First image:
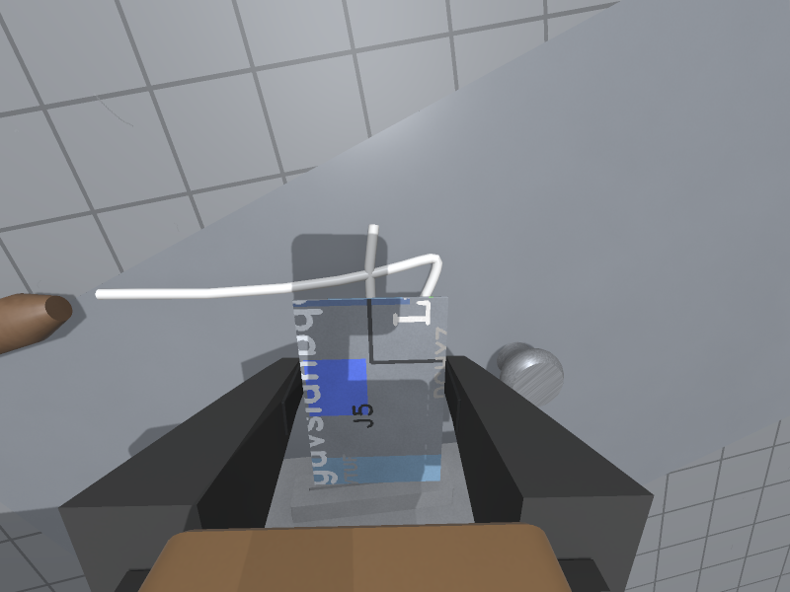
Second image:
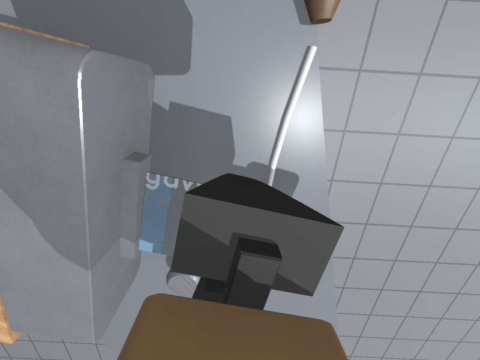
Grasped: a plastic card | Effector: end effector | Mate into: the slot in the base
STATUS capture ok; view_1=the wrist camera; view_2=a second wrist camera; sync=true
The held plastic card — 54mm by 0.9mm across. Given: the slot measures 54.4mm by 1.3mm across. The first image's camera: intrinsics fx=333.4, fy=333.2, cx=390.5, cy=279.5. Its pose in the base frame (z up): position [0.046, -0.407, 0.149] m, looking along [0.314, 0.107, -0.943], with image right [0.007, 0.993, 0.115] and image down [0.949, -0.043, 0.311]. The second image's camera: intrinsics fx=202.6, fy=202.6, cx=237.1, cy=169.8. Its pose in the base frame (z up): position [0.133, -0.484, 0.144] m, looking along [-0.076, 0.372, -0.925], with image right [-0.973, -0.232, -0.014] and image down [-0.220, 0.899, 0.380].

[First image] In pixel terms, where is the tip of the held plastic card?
(377, 482)
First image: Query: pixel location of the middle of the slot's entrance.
(373, 482)
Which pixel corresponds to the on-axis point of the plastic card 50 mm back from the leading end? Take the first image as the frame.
(374, 385)
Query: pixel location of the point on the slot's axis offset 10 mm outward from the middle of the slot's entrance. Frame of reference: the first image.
(372, 464)
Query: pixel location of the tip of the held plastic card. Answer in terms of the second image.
(142, 212)
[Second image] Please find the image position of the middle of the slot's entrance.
(142, 209)
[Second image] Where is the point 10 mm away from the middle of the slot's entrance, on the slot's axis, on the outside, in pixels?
(158, 213)
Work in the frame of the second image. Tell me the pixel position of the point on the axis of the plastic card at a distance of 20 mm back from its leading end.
(174, 219)
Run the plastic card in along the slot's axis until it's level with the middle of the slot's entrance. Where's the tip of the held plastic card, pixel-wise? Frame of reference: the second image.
(141, 212)
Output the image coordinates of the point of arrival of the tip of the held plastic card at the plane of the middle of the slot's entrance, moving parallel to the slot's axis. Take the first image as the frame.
(377, 482)
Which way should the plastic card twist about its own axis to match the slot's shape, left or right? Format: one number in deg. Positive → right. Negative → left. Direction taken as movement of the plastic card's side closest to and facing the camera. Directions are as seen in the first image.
5
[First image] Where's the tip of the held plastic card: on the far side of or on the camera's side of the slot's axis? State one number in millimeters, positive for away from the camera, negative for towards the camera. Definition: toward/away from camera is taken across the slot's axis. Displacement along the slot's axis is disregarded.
0
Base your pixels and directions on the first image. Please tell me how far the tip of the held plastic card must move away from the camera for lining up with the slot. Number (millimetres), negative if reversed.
0
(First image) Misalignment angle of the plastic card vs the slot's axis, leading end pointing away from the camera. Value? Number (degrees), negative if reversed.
1
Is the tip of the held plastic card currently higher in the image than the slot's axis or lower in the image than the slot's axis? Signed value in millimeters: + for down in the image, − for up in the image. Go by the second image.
2
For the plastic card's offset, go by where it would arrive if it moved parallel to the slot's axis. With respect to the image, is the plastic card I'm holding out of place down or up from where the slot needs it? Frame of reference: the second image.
down
